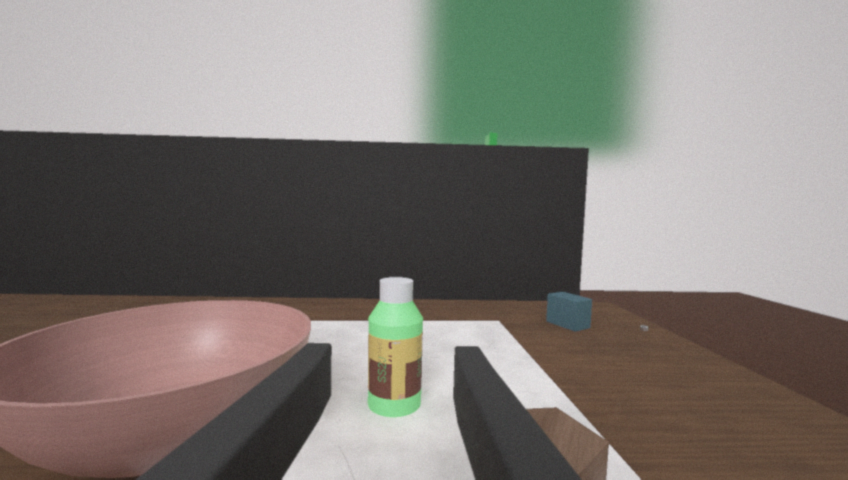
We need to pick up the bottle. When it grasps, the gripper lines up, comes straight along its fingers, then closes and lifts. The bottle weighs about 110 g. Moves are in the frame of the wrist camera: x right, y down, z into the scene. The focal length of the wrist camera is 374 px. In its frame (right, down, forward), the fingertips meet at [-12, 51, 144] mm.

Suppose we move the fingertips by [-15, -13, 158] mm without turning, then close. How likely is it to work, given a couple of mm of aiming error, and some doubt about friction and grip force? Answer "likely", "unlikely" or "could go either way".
unlikely

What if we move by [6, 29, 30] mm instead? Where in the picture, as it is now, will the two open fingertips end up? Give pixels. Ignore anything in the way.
[360, 410] and [461, 412]

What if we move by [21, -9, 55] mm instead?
[396, 316] and [484, 318]
